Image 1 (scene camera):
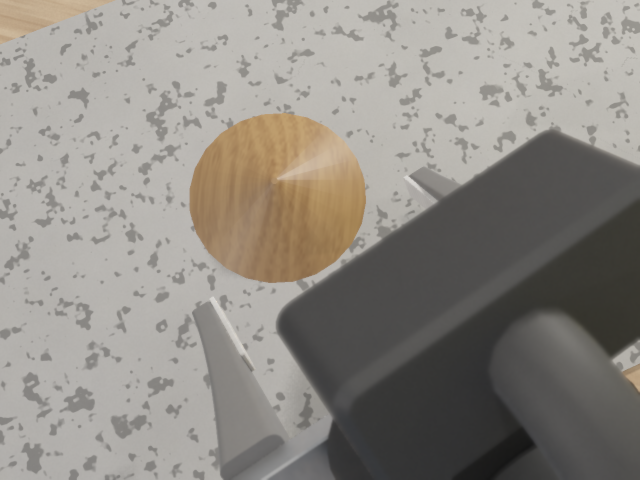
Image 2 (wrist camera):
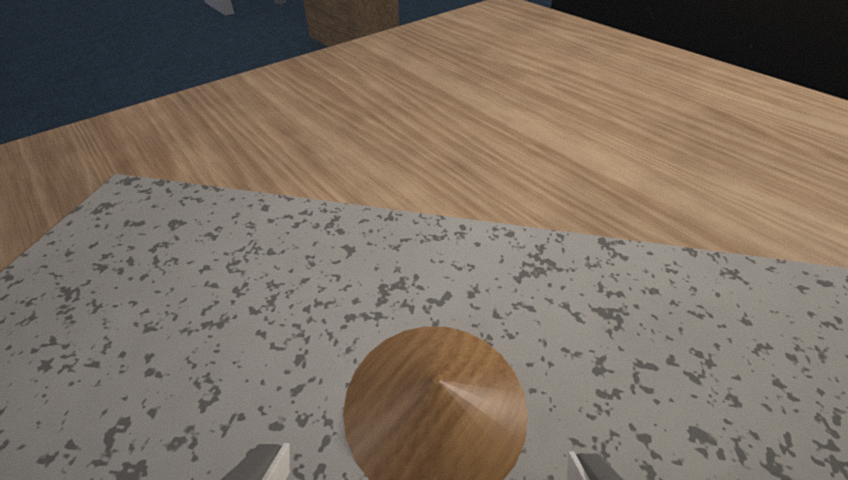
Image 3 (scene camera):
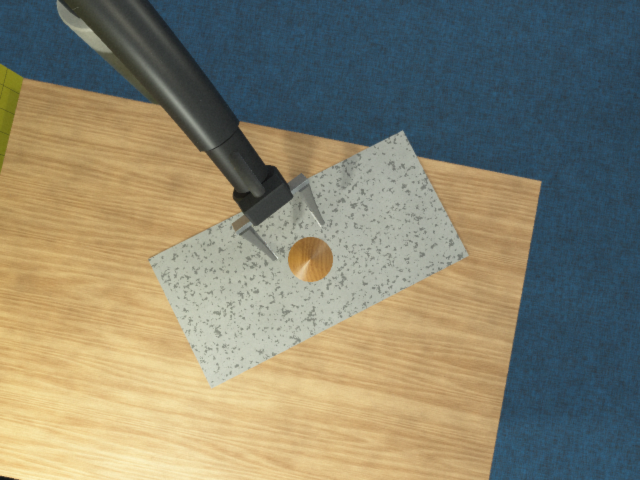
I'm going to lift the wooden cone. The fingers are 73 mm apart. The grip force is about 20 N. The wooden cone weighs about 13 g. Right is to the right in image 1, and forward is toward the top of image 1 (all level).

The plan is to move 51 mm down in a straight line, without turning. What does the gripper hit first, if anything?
The table
